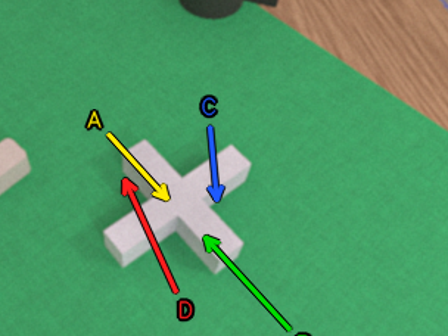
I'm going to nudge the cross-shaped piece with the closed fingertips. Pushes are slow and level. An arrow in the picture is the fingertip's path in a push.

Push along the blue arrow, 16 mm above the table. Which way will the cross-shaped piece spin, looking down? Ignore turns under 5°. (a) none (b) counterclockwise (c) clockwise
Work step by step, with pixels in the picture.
The push goes from (210, 127) to (216, 199).
In the picture, it goes mostly down.
The center of mass is at (178, 204). Projected to the push's height, it's at (179, 200).
The push's line passes right of the center of mass.
Pushing down, right of the center of mass, turns it clockwise.
Answer: c
